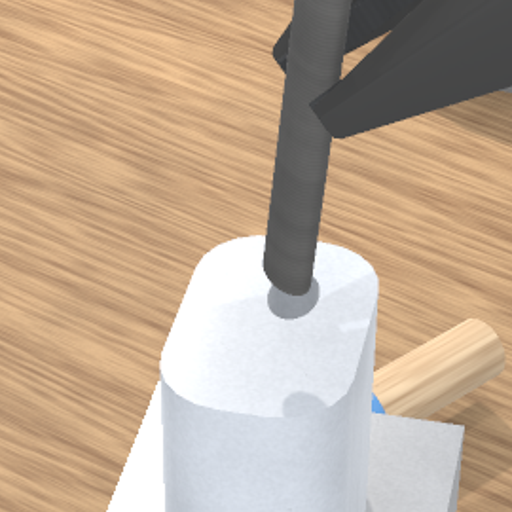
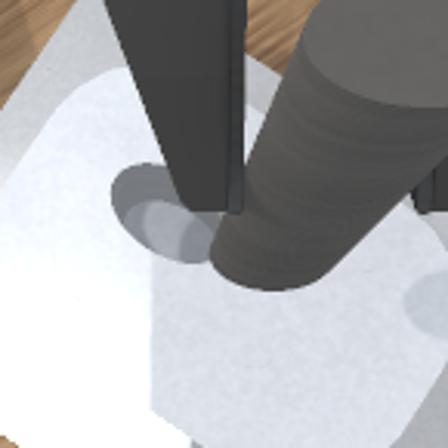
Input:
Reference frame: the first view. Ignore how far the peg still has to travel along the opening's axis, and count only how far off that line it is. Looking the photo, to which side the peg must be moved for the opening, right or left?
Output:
Right
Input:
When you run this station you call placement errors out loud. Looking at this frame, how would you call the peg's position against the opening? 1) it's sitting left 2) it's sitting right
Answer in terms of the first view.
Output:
1
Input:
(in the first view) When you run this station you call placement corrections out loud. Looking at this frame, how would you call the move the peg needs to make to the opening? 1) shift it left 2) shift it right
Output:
2
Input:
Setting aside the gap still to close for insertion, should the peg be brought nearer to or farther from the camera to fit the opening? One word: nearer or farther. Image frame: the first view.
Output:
farther
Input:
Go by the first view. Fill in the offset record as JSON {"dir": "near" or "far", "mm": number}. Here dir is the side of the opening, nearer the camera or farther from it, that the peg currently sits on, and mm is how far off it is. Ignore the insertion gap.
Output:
{"dir": "near", "mm": 10}
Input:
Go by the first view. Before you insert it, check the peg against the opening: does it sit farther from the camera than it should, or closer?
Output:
Closer
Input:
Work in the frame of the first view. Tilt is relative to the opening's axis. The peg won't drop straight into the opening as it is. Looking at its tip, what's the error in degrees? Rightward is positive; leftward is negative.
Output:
-5°
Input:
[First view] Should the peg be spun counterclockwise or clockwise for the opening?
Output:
Clockwise
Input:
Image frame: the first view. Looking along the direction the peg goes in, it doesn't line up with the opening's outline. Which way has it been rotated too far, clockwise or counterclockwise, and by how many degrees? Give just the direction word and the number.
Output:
counterclockwise 33
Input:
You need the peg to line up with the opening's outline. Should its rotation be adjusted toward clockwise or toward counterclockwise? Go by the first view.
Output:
It should be adjusted toward clockwise.
